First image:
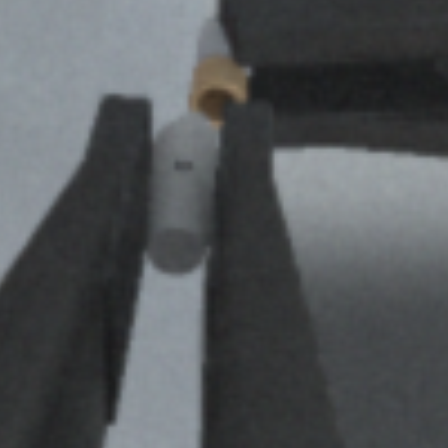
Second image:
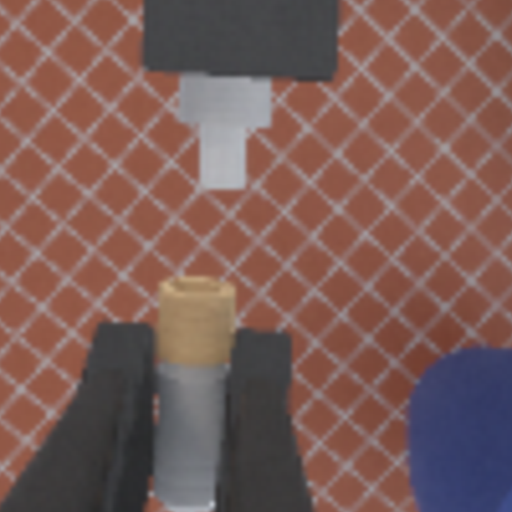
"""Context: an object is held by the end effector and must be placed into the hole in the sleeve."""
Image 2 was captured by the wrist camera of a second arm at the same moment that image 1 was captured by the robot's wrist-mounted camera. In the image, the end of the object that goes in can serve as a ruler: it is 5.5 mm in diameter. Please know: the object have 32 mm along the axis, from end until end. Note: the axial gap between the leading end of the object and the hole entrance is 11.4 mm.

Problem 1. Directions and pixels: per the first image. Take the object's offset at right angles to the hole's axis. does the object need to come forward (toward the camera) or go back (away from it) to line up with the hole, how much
back, 2.0 mm

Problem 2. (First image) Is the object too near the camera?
Yes

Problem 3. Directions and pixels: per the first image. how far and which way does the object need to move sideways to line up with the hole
3.1 mm right
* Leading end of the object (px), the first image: (193, 126)
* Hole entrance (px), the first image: (216, 105)
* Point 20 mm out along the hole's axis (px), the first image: (209, 170)
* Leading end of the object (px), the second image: (221, 186)
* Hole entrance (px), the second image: (197, 285)
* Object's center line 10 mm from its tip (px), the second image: (224, 101)
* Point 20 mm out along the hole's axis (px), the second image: (203, 115)
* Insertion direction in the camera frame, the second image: [-0.06, 0.95, 0.29]
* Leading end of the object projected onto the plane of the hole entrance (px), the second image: (217, 280)
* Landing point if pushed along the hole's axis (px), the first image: (198, 92)

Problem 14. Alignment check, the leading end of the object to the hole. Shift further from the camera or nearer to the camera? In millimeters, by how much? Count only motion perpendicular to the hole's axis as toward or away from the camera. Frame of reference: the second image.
Nearer, 2.8 mm

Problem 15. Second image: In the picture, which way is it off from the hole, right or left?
right

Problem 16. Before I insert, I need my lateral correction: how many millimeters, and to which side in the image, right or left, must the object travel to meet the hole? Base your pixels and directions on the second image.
2.4 mm, left
